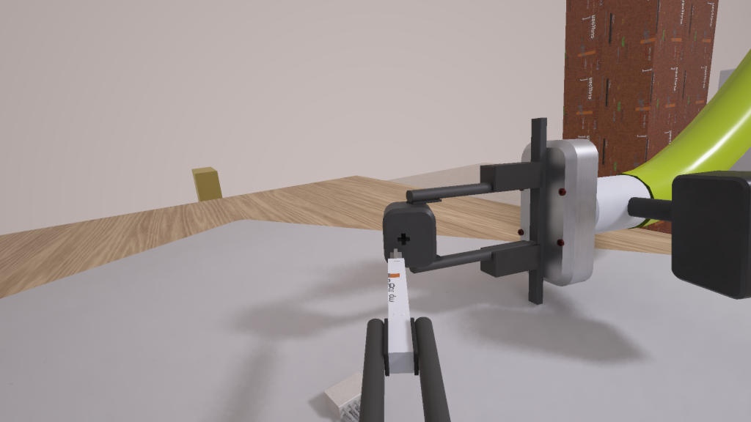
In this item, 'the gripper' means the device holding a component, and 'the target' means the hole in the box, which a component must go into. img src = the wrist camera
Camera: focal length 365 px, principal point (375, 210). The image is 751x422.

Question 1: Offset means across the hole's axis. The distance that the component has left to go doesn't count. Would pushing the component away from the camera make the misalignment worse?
Yes

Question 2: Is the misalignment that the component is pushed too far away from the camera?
Yes

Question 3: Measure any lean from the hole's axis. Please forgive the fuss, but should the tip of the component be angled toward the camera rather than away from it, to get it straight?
No

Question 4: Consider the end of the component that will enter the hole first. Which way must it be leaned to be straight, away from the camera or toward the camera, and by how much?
Away from the camera, 9°

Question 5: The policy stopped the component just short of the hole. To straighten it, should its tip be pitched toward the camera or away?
Its tip should be pitched away from the camera.

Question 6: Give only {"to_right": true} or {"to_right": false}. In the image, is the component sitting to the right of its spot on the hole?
{"to_right": false}
